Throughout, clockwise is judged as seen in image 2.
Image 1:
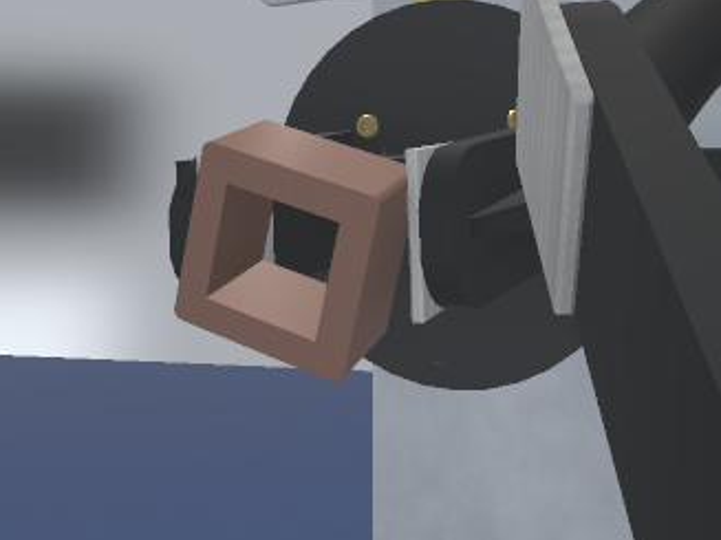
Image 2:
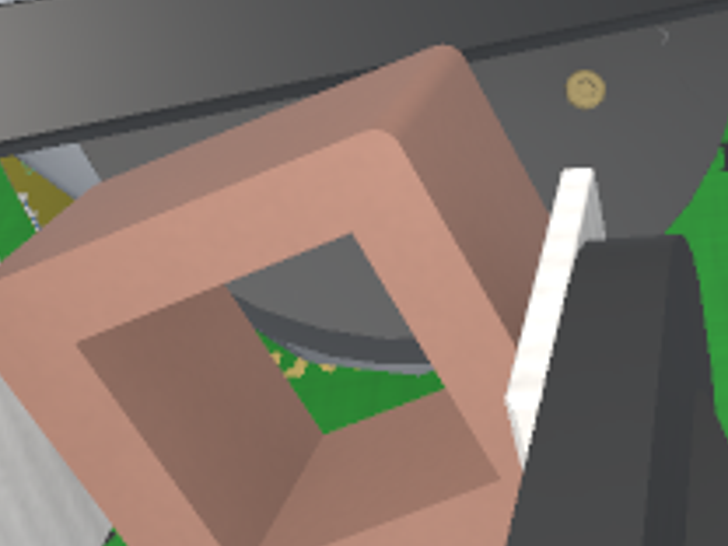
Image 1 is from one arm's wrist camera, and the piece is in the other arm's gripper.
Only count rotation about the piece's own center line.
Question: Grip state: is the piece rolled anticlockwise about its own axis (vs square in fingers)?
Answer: Yes
